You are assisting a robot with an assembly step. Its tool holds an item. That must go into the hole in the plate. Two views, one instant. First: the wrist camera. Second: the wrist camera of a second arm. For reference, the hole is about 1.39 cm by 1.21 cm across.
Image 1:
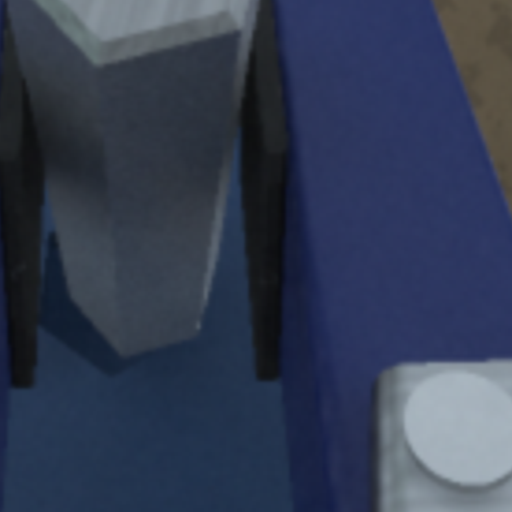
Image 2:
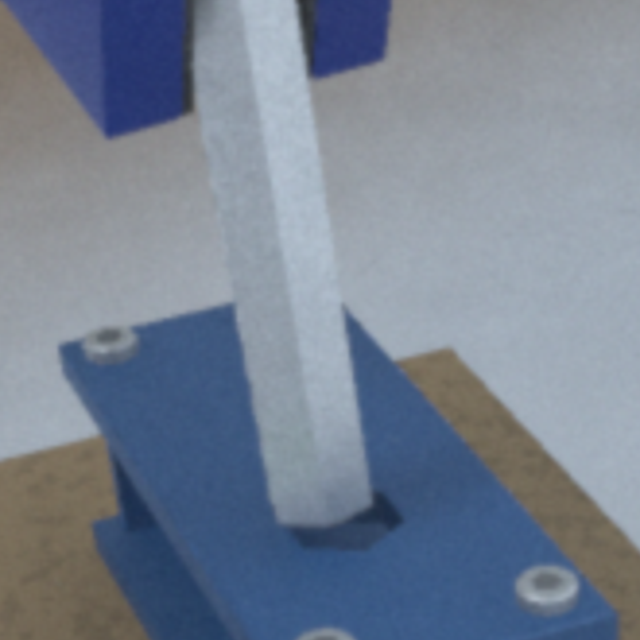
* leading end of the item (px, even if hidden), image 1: (144, 278)
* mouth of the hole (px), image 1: (117, 283)
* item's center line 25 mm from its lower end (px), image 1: (143, 208)
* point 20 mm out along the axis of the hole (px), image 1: (105, 200)
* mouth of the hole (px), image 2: (343, 519)
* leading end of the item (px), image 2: (322, 507)
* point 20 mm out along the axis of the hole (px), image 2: (327, 348)
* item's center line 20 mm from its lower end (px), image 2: (291, 328)
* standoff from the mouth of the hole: 2.1 mm
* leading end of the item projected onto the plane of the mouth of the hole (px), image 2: (323, 524)
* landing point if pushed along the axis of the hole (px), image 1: (145, 286)
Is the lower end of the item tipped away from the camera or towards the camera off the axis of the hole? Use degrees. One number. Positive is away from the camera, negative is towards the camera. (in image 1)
6.1
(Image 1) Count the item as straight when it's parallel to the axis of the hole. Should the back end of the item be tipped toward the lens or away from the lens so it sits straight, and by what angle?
Away from the lens, 6.1°
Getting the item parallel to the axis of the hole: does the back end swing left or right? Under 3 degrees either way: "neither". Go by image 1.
neither
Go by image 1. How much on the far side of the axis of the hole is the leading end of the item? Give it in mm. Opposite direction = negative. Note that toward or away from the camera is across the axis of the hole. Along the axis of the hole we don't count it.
-0.6
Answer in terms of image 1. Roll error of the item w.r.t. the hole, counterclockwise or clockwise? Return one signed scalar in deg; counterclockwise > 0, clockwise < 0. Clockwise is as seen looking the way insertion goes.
-12.2
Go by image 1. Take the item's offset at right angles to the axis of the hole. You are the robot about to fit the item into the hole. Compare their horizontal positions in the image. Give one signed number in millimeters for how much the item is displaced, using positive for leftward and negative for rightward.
-2.2 mm
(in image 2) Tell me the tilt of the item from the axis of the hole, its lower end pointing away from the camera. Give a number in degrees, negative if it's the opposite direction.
-4.8
